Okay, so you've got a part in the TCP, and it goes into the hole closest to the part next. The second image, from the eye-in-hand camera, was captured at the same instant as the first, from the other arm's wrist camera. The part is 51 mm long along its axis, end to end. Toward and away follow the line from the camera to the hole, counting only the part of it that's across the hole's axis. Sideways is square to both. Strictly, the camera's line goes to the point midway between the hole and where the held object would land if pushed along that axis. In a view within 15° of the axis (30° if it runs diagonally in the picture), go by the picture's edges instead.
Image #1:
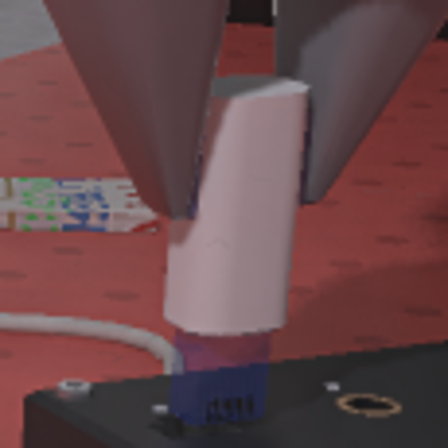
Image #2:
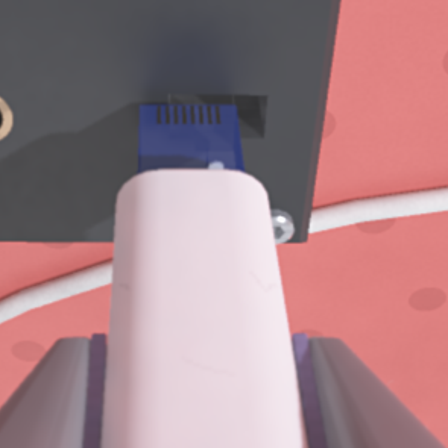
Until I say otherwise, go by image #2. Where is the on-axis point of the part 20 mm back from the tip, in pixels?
(193, 246)
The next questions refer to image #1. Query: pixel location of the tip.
(215, 415)
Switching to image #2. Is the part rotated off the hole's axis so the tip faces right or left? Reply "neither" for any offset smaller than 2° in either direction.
neither
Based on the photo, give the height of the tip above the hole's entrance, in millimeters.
1.4
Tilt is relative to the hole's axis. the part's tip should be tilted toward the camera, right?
yes
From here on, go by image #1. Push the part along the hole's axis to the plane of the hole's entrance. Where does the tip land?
(214, 424)
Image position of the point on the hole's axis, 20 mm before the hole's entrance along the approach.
(203, 300)
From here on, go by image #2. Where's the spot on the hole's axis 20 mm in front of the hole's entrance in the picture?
(226, 239)
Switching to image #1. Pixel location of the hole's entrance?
(193, 427)
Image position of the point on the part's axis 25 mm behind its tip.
(229, 258)
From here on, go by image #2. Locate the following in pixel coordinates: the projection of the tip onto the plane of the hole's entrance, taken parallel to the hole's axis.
(187, 118)
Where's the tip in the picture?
(187, 125)
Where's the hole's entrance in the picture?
(217, 117)
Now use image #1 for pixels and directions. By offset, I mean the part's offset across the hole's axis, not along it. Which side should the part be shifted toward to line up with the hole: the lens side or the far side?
the lens side
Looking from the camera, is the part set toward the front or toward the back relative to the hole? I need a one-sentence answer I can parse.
It is set toward the back.
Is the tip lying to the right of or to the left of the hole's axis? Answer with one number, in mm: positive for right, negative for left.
3.0
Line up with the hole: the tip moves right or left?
Left
